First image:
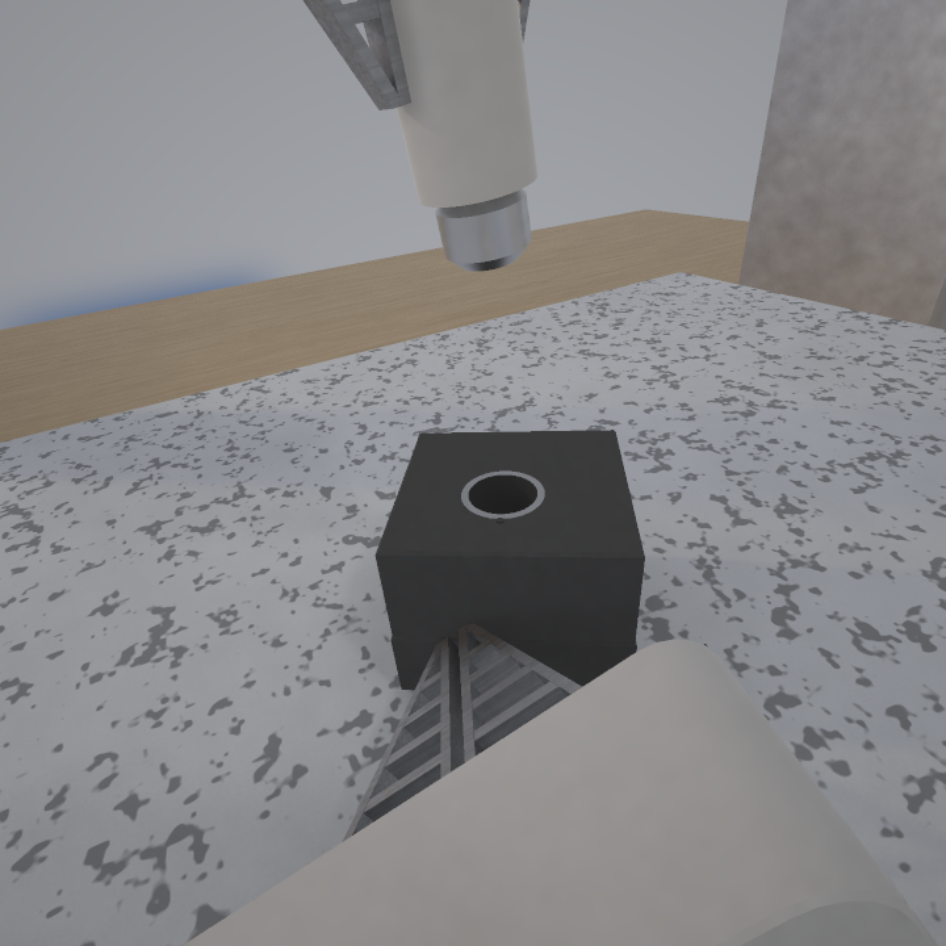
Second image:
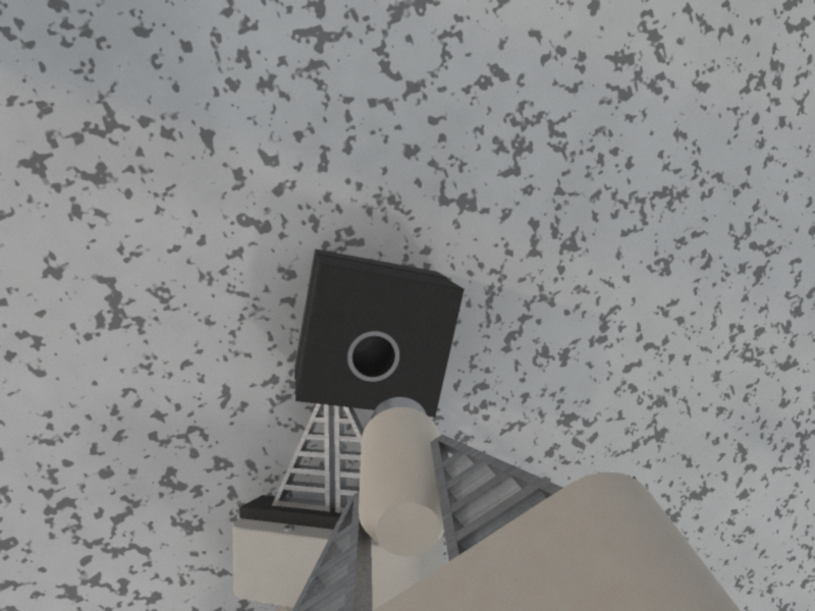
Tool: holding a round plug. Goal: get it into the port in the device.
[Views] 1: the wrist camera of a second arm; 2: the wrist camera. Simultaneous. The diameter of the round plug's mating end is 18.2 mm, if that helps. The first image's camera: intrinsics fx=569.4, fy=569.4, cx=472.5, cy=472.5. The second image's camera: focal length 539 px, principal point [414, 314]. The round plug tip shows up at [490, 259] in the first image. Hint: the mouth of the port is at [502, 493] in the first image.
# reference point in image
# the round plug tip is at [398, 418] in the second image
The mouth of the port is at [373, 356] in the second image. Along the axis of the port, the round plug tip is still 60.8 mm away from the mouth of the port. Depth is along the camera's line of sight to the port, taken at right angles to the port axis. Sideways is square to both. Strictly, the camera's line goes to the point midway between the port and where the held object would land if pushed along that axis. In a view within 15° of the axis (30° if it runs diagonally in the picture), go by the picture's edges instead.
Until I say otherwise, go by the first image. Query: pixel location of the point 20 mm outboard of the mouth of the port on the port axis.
[499, 427]
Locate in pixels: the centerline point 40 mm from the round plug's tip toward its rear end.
[447, 18]
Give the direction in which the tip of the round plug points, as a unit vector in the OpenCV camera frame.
[0.20, 0.76, 0.62]
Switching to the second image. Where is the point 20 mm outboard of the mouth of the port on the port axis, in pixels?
[380, 371]
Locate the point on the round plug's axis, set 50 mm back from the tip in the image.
[407, 525]
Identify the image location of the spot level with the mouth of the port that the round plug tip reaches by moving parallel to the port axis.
[373, 361]
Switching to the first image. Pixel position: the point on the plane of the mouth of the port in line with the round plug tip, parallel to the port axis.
[503, 498]
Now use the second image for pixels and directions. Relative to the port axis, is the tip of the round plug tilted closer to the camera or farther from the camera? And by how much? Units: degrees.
Closer, 2 deg
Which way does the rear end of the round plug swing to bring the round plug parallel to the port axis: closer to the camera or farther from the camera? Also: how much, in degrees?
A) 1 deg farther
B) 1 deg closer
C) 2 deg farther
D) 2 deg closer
D
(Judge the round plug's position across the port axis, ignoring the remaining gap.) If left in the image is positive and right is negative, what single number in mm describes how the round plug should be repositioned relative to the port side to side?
-1.0 mm
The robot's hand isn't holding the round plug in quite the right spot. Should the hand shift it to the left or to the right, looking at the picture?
It should shift it to the right.
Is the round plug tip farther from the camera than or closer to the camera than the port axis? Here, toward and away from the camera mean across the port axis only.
Farther
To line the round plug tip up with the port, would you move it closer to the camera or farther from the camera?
Closer
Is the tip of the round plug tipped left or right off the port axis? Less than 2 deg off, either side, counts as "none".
Right
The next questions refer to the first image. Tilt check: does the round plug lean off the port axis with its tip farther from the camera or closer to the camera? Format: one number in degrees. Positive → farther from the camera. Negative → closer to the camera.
7
